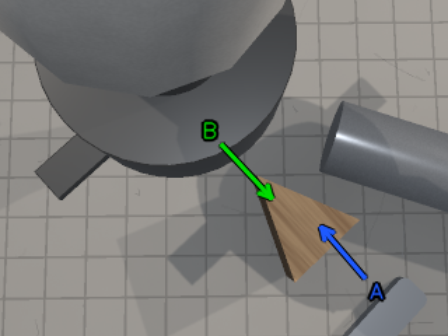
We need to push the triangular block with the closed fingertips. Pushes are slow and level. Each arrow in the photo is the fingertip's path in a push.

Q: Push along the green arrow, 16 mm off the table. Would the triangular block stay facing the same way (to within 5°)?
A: Yes.
